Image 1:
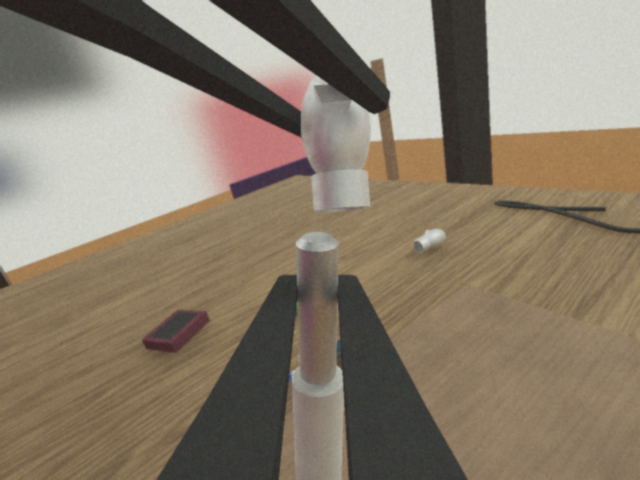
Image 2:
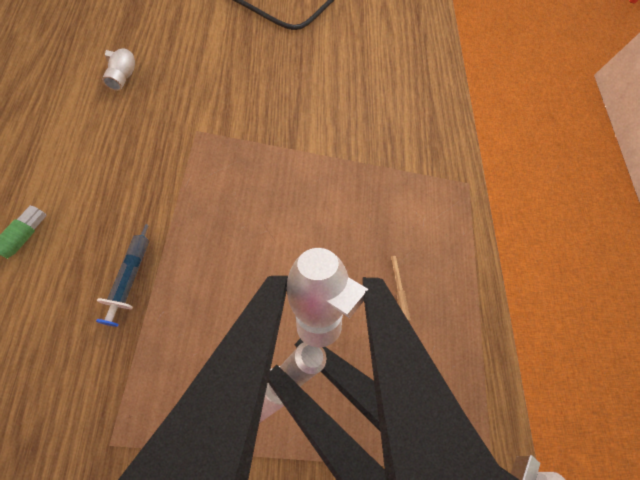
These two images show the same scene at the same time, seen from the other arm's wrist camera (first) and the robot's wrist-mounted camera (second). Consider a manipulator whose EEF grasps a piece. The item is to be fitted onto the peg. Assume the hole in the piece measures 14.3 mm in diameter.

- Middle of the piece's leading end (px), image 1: (341, 209)
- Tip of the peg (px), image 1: (317, 237)
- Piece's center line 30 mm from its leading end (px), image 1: (334, 114)
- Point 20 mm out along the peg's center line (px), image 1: (316, 172)
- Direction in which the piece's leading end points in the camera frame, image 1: [0.08, 1.00, 0.04]
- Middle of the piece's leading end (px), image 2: (319, 327)
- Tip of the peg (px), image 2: (312, 355)
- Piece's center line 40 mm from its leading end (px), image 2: (317, 264)
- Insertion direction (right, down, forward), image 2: [-0.32, 0.51, 0.80]
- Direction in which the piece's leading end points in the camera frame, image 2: [0.00, 0.66, 0.75]
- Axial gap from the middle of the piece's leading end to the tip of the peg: 7 mm
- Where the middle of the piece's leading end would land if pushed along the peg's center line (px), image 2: (313, 332)
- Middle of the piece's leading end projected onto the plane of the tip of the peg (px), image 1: (341, 230)
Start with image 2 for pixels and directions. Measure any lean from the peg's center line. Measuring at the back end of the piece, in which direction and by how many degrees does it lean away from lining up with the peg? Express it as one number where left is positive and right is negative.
+19°
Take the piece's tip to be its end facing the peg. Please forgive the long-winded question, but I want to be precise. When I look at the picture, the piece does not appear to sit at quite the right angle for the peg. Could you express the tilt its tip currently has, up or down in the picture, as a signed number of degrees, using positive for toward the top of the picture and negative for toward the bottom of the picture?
-9°
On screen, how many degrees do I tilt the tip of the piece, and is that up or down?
9°, up
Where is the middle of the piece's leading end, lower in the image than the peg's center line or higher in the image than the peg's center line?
Higher
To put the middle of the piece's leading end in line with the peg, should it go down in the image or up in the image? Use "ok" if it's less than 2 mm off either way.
Down
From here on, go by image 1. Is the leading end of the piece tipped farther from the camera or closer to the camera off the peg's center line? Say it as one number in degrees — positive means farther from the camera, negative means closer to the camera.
-20
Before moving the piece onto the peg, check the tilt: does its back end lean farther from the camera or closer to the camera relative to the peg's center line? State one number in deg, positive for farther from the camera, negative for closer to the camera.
20
